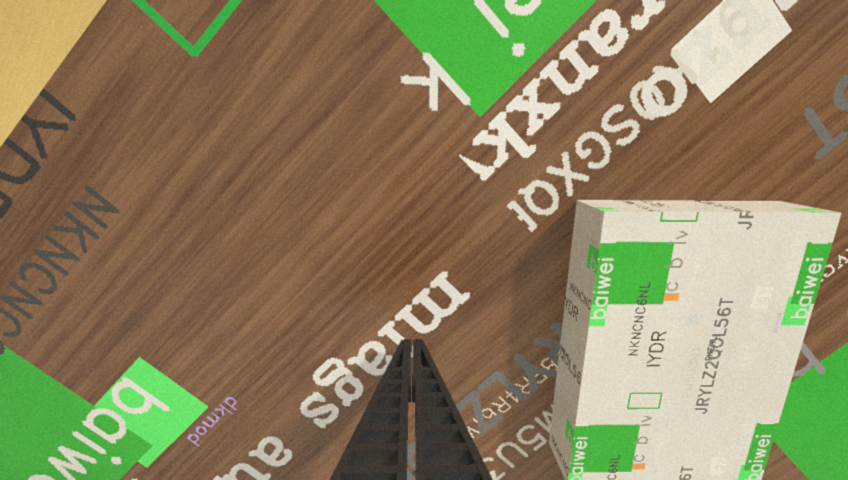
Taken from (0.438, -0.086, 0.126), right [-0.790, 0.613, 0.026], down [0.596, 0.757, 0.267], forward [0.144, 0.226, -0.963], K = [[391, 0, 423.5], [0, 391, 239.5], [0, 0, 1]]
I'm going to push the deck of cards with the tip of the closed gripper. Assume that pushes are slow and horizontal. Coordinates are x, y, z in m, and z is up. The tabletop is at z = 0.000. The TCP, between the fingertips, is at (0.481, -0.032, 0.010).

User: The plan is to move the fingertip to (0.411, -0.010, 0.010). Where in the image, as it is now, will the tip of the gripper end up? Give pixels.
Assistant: (629, 271)

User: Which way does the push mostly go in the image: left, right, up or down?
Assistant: right

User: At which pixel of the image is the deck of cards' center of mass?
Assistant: (671, 346)

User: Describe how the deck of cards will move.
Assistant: It slides, and turns clockwise by about 20° (seen from above).

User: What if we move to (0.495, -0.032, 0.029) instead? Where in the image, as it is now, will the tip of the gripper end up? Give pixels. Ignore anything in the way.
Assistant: (375, 407)
